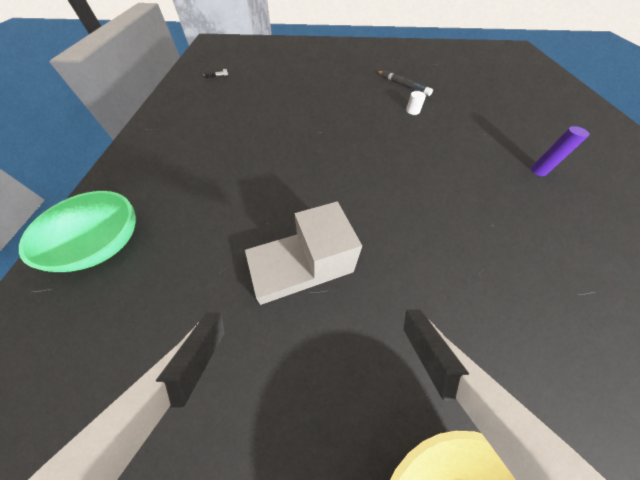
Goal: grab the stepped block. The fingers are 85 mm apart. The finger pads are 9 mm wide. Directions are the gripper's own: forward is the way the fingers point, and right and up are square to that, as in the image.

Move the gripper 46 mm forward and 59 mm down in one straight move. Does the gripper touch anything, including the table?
No

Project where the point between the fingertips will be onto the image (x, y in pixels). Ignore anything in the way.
(314, 350)
